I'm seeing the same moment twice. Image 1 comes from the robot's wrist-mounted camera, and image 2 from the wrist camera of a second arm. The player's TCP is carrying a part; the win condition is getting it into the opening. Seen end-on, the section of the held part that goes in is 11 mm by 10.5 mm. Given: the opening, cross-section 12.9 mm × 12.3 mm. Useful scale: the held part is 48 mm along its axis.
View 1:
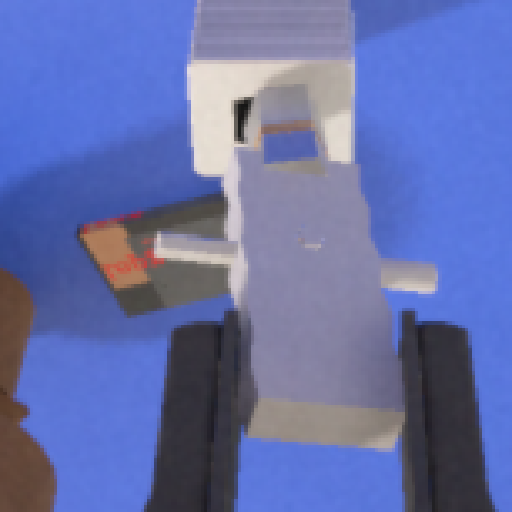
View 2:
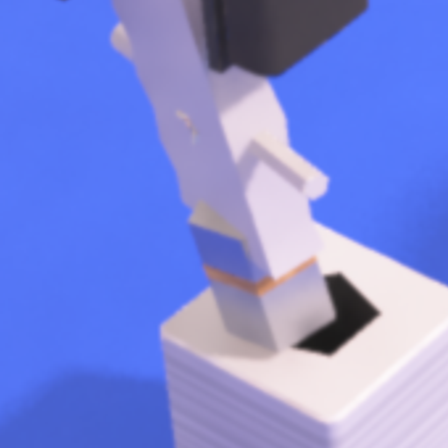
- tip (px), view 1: (282, 112)
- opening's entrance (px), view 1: (272, 121)
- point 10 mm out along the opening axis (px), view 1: (269, 178)
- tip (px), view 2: (282, 315)
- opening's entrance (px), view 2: (314, 313)
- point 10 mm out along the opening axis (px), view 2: (308, 236)
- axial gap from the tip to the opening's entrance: 1.1 mm
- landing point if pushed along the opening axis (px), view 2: (283, 323)
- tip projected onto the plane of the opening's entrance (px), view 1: (282, 106)
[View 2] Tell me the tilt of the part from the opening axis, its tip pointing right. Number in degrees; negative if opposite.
10
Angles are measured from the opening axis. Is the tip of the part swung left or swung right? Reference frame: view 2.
It's swung right.
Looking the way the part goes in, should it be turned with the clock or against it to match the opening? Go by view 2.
Against it
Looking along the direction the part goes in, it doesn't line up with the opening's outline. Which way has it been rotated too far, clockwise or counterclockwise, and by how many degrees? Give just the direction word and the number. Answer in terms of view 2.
clockwise 16
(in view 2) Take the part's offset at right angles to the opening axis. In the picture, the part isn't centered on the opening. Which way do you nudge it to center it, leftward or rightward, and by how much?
Rightward, 3.2 mm
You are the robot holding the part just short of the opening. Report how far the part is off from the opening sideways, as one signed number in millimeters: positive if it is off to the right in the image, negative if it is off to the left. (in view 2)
-3.2 mm
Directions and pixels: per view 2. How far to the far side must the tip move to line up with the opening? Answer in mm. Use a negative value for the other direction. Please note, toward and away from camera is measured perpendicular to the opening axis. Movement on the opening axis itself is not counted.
1.1
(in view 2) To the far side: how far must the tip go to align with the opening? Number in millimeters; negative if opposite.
1.1
